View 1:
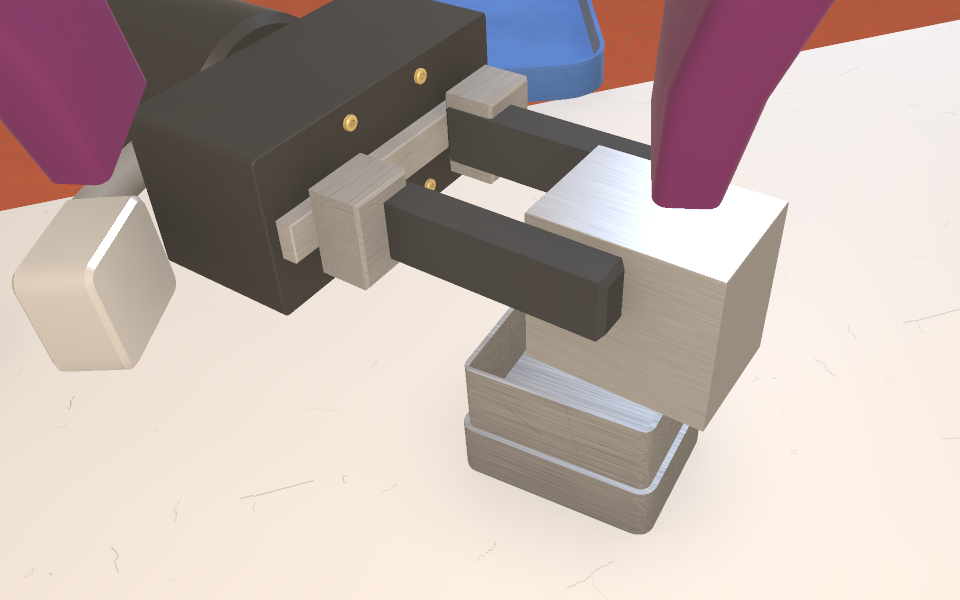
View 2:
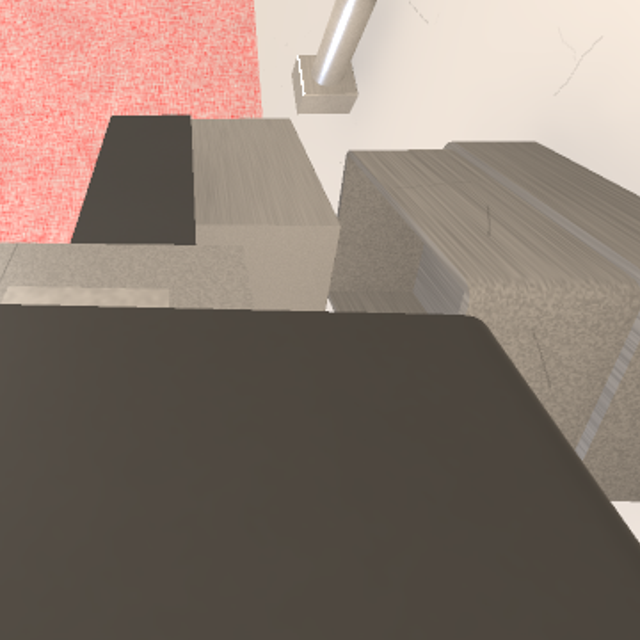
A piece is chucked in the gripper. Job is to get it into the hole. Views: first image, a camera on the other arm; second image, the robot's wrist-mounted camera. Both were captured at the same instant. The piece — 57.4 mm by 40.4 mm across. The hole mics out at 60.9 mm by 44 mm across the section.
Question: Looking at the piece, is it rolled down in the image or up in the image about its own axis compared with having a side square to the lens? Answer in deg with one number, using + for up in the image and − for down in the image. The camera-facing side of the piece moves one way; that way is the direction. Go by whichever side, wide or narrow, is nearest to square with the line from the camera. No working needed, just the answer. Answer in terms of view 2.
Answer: -34
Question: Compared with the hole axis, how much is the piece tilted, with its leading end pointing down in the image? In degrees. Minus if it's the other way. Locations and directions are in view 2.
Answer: +1
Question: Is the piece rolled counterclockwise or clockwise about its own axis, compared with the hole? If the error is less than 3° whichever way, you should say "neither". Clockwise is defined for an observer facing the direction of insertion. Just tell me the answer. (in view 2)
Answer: Clockwise
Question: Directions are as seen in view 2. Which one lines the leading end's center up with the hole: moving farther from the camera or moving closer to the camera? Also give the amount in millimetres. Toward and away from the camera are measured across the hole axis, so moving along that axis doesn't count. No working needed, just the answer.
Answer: 15.5 mm closer
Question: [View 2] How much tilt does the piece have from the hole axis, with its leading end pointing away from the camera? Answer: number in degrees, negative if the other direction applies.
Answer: -1
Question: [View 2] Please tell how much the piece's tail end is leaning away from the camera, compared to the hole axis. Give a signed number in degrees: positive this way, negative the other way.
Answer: +1
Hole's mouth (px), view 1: (584, 352)
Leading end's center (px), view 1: (642, 351)
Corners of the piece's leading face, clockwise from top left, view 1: (592, 284), (759, 347), (703, 432), (526, 356)
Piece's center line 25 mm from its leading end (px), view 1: (648, 287)
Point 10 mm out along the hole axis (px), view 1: (584, 329)
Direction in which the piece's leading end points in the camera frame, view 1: [0.04, 0.76, 0.64]
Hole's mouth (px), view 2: (375, 291)
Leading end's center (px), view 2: (301, 229)
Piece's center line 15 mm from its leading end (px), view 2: (244, 229)
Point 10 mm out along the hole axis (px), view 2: (331, 290)
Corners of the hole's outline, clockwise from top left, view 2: (348, 155), (464, 290), (412, 475), (327, 291)
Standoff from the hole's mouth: 12.6 mm
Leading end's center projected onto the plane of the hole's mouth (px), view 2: (349, 229)
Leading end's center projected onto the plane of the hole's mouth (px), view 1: (640, 381)
